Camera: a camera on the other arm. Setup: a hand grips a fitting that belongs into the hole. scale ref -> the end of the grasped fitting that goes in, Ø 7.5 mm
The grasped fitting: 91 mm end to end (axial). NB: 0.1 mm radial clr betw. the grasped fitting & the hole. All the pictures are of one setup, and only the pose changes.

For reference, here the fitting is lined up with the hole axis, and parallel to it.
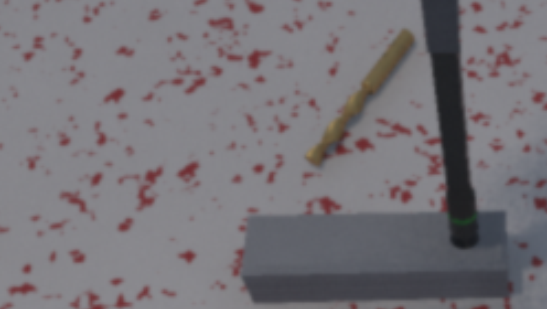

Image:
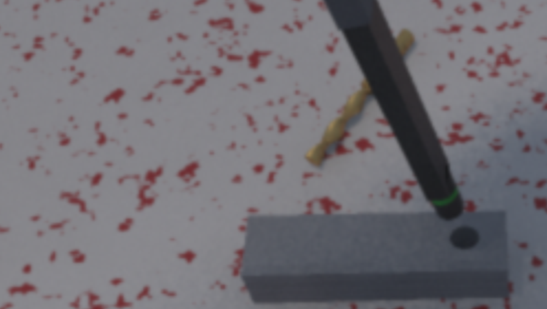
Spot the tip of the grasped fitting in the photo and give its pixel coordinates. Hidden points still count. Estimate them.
(450, 208)

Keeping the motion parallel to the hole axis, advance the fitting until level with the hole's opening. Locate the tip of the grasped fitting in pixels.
(454, 241)

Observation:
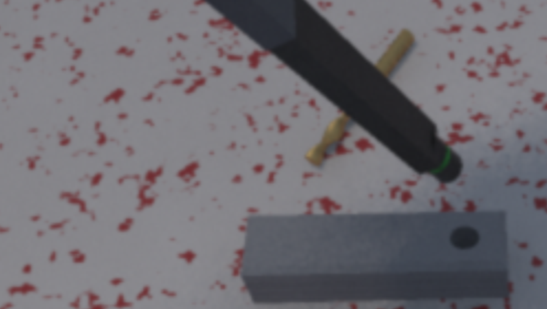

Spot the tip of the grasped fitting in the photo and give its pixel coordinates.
(449, 168)

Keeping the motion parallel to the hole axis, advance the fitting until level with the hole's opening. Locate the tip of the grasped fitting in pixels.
(458, 249)

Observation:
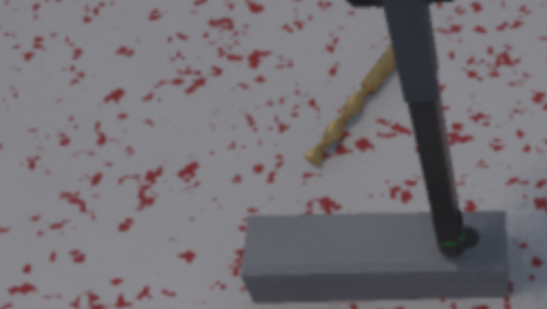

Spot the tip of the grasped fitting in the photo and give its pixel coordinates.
(452, 245)

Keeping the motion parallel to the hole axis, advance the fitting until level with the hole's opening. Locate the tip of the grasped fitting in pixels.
(453, 252)

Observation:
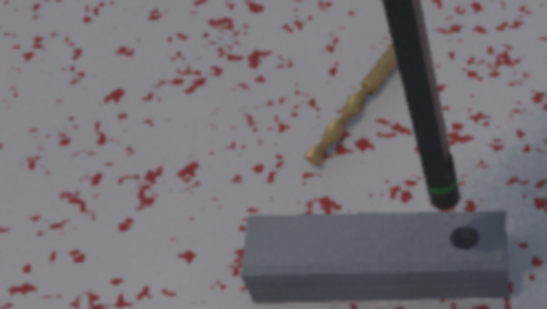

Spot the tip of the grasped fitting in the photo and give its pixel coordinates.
(445, 198)

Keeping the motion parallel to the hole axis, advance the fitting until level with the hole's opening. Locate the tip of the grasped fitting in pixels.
(451, 246)

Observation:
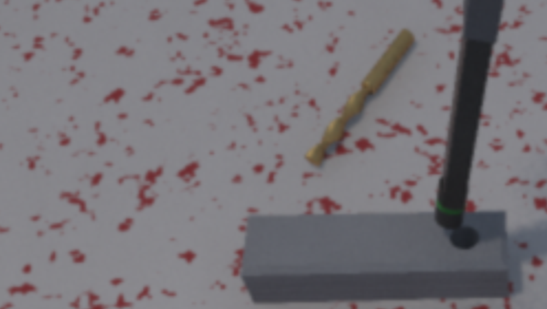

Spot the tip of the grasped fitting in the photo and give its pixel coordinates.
(448, 218)

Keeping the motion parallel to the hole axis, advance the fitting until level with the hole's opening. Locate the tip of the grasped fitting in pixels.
(450, 233)
